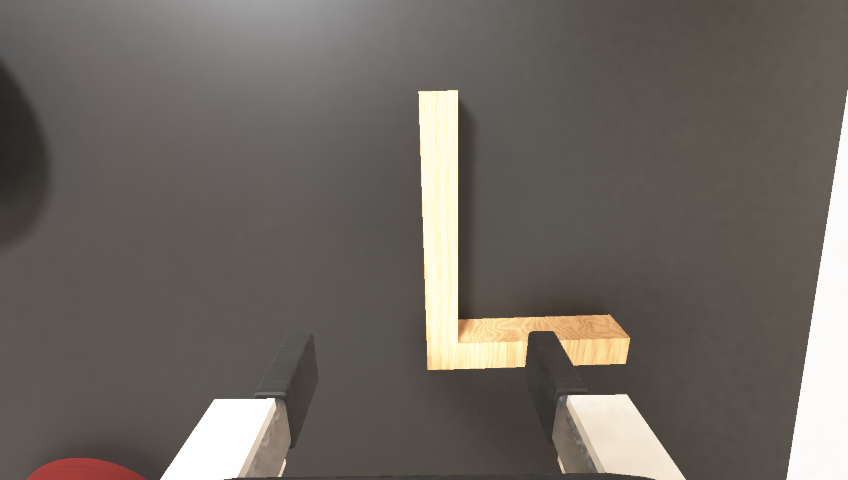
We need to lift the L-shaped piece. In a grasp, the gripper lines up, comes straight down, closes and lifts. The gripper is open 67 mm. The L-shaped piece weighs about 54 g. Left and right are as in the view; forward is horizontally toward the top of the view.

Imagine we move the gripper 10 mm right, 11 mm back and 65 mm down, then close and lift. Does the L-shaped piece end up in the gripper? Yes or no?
No
